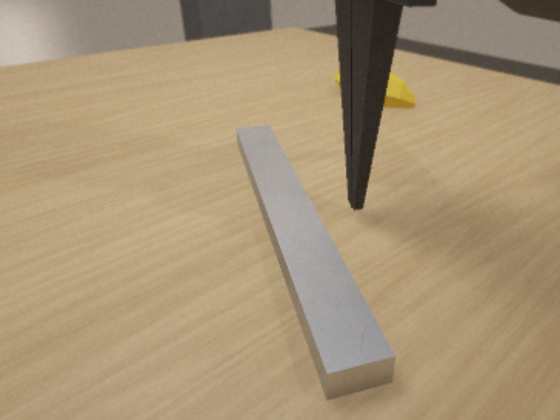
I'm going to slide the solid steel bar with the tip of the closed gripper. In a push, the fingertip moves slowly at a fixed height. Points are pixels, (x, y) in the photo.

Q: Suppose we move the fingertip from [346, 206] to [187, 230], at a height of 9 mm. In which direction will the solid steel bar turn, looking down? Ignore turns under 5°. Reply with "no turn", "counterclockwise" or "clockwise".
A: clockwise
